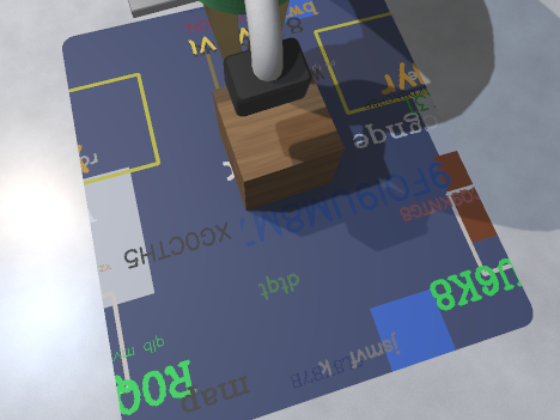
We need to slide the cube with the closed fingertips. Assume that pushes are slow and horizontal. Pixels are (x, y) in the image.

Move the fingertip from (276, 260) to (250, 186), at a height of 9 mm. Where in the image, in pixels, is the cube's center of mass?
(275, 139)

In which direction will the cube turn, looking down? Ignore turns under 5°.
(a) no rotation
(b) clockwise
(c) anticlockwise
b
